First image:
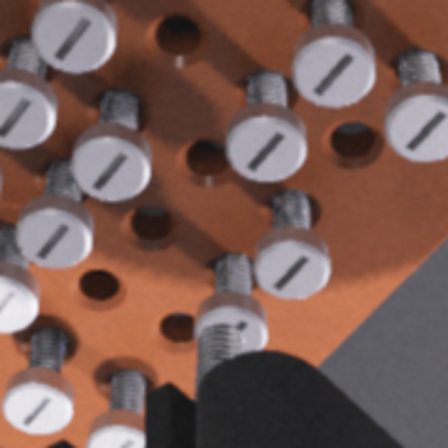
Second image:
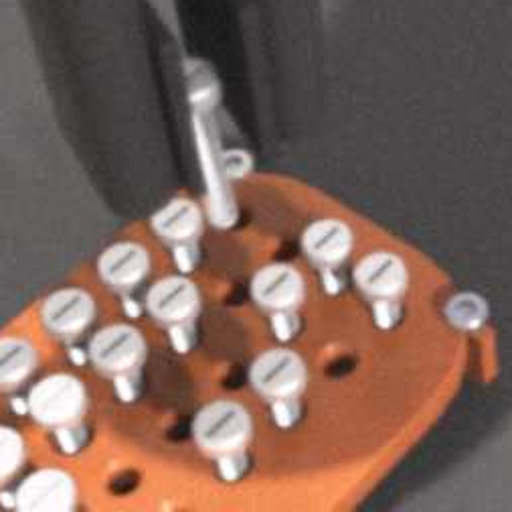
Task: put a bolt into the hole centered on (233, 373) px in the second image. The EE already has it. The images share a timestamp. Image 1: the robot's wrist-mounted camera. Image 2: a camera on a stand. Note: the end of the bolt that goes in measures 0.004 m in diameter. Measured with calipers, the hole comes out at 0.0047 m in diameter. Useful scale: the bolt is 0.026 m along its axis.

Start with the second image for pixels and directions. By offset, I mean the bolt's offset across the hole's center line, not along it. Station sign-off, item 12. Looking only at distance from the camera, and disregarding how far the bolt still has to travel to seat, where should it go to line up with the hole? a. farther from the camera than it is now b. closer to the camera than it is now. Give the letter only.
b
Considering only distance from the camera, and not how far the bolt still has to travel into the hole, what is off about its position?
It is too far from the camera
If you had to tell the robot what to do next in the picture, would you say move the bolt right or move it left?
I'd say move it left.
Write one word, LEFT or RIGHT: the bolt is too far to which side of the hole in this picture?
RIGHT
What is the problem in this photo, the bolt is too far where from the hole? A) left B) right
B
